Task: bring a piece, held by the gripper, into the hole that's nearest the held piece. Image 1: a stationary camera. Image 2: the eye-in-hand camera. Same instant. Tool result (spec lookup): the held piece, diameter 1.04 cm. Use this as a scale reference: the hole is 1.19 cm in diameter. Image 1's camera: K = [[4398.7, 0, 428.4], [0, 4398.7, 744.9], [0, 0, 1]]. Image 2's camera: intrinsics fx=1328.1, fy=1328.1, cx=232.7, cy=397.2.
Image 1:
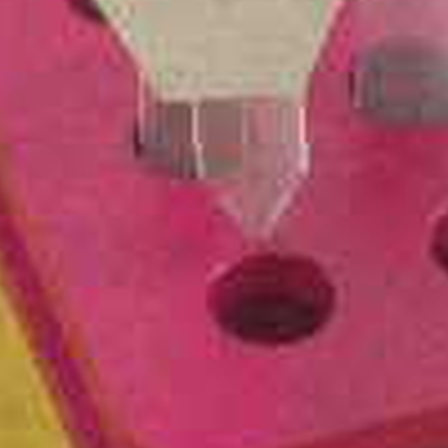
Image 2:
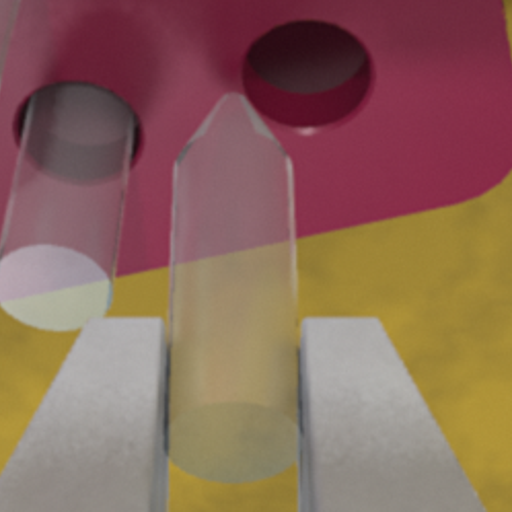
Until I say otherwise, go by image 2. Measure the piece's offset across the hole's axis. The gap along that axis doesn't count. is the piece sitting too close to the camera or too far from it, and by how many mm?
too far from the camera, 1.1 mm

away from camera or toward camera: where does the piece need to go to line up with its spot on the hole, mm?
toward camera, 1.1 mm

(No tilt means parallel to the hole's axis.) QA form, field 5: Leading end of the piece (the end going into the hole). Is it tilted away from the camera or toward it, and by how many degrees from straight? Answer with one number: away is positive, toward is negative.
-3°

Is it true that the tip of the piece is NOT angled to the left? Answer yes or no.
no

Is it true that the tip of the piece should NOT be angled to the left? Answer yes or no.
yes
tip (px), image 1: x=258, y=227
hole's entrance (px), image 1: x=270, y=296
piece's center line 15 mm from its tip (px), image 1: x=249, y=122
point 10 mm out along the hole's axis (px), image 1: x=270, y=225
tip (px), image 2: x=233, y=103
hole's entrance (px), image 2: x=306, y=78
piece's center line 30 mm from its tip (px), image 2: x=233, y=359
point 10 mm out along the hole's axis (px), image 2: x=306, y=148
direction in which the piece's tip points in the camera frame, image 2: [0.00, -0.79, 0.61]
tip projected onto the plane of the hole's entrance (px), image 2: x=234, y=87
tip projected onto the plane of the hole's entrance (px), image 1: x=258, y=245

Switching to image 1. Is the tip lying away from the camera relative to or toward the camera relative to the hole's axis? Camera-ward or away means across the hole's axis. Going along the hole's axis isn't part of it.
away
